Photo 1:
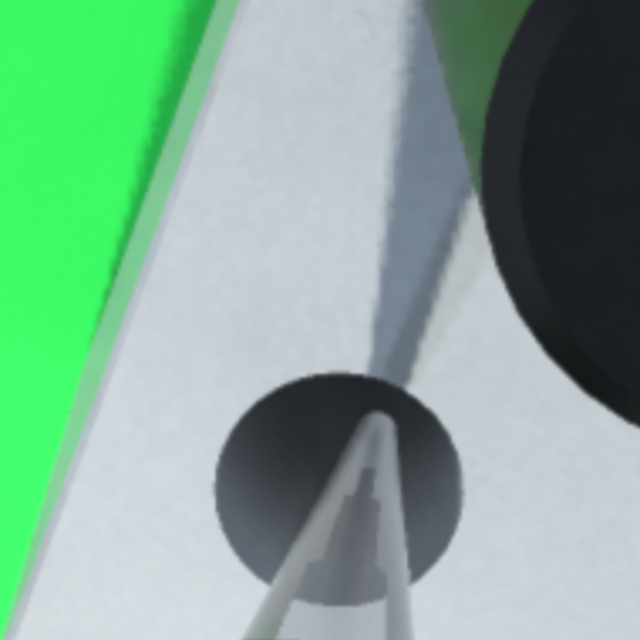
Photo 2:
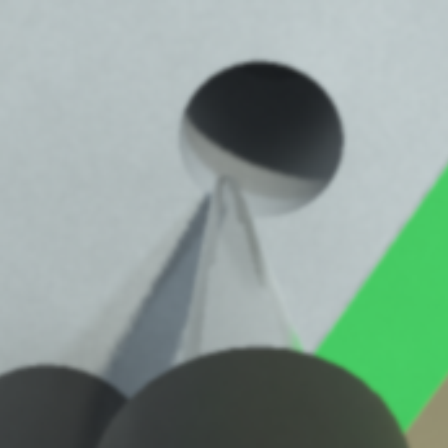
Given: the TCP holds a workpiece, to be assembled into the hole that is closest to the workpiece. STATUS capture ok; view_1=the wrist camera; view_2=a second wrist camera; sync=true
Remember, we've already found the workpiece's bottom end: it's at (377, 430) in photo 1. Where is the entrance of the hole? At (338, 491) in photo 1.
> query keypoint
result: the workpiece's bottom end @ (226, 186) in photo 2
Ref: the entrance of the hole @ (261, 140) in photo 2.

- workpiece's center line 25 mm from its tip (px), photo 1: (340, 604)
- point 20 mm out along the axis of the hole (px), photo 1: (342, 635)
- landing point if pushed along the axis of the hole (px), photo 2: (227, 180)
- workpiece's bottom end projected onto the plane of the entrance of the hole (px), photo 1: (376, 420)
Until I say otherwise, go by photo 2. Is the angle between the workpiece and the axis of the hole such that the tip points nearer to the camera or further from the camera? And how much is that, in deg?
nearer, 1°
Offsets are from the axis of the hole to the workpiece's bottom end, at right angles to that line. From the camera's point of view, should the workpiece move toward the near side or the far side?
Toward the near side.
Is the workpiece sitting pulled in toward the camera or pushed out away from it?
Pushed out away from the camera, 4.0 mm.
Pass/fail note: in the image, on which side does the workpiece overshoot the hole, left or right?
Left
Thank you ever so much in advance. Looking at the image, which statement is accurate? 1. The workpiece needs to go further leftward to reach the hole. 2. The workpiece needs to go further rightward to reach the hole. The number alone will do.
2
